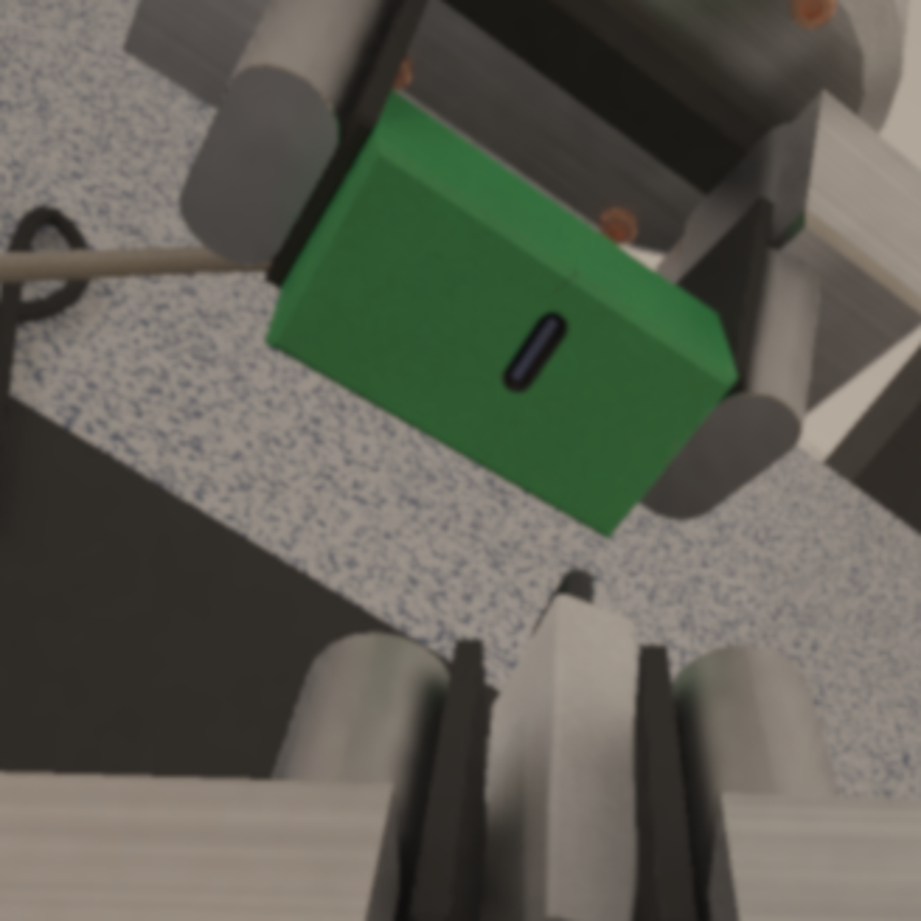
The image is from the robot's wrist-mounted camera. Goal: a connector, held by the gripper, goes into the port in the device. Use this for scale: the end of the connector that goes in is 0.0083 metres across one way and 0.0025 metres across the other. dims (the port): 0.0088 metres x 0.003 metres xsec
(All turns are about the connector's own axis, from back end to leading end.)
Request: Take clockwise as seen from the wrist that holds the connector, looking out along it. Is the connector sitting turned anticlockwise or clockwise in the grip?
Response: Clockwise
